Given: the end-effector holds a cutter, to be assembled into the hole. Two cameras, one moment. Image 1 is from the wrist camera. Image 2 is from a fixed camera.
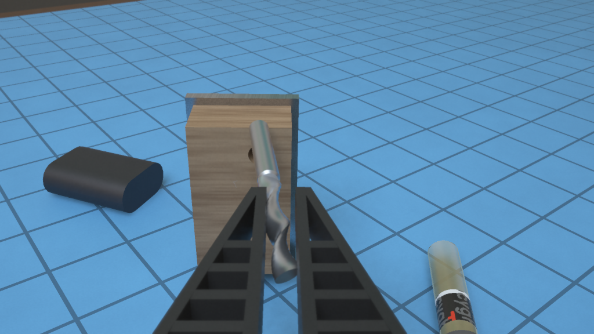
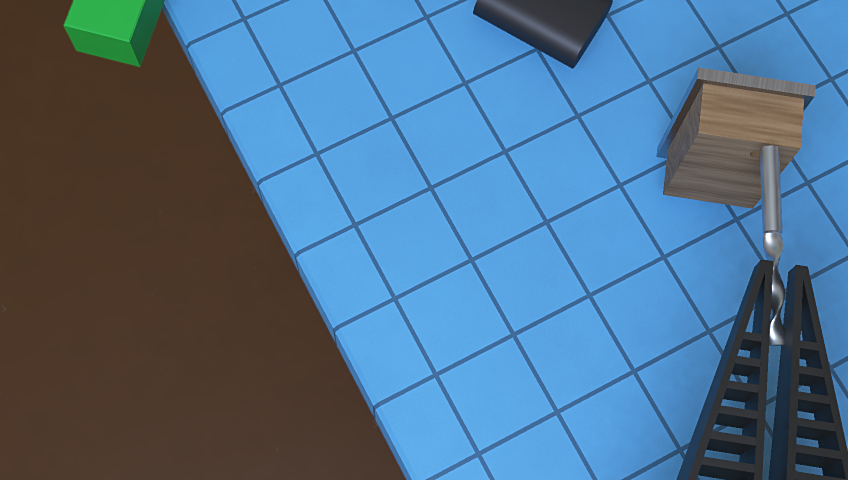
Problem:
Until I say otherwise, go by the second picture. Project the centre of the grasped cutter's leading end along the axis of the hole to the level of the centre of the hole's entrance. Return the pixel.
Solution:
(769, 143)
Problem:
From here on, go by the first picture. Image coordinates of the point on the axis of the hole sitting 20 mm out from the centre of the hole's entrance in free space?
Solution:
(256, 183)
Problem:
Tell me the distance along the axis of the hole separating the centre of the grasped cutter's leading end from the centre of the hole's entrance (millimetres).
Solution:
1 mm
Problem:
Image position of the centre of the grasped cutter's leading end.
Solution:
(258, 127)
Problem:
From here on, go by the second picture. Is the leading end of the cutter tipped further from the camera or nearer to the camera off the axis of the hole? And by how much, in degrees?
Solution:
Nearer, 6°
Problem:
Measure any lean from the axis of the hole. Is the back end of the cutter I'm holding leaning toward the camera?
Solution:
No.
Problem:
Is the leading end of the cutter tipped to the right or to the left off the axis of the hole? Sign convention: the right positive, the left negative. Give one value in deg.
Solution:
-6
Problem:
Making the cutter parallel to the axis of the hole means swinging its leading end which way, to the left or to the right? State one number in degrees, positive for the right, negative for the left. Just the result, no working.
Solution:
6
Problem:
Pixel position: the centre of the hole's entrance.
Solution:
(760, 154)
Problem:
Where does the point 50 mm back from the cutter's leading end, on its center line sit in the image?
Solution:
(774, 284)
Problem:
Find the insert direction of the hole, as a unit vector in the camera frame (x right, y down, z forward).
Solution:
[0.15, -0.94, 0.31]
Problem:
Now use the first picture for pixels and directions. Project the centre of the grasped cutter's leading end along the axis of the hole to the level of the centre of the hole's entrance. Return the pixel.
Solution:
(258, 126)
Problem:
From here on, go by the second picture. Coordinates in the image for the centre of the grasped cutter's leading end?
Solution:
(769, 146)
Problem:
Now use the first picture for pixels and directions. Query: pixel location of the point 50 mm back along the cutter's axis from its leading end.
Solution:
(276, 219)
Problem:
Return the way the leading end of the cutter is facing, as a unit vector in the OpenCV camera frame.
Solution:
[-0.15, -0.54, 0.82]
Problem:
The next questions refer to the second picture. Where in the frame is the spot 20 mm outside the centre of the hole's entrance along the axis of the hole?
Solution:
(756, 205)
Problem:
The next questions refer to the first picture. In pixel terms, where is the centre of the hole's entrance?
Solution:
(258, 155)
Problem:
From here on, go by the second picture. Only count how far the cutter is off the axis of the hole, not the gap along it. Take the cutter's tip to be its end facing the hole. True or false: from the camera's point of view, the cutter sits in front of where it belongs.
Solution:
True
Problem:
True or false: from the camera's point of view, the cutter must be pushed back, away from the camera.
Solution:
True
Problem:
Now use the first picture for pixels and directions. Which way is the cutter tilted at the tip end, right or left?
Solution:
Left
